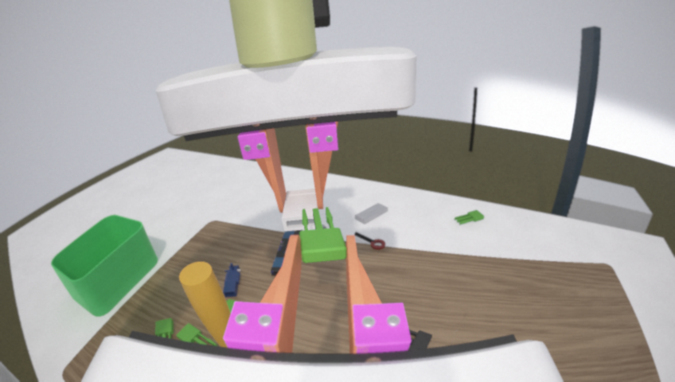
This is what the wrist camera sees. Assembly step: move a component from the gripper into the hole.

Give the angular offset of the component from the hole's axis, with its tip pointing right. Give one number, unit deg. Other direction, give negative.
-5

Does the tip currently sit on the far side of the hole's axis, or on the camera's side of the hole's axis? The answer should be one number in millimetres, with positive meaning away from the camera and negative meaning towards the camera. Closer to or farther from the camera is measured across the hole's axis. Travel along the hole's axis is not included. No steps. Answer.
-18.4

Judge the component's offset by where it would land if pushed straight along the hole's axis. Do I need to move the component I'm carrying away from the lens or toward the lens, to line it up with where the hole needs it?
I need to move it away from the lens.

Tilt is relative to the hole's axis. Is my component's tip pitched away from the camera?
Yes.

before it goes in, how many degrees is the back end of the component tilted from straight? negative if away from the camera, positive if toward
+8°
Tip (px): [315, 211]
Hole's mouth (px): [300, 223]
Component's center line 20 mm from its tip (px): [318, 227]
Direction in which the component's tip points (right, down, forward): [-0.16, -0.38, 0.91]
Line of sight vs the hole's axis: 37 degrees
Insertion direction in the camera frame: [-0.06, -0.50, 0.86]
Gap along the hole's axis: 11.5 mm
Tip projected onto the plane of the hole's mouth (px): [315, 201]
